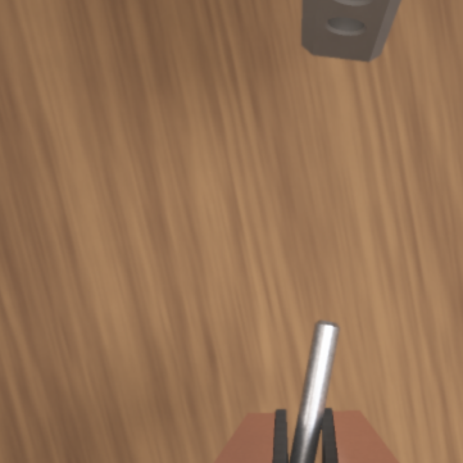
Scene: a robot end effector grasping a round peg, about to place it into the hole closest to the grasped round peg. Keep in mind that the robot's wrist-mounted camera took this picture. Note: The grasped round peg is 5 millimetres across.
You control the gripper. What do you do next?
Swing the round peg's rear end 6° to the right and 3° further from the camera, pivoting on its tip. Move the round peg 1 mm to the left and 1 mm nearer to the camera. Then slide it straight in.
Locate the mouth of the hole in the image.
(345, 26)
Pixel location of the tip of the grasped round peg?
(328, 321)
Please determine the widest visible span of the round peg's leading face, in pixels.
18 px
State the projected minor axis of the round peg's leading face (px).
0 px
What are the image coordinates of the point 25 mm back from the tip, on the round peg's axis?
(304, 448)
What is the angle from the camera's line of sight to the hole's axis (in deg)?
69°
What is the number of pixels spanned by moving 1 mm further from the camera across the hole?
2.4
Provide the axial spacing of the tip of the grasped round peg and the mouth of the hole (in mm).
51 mm
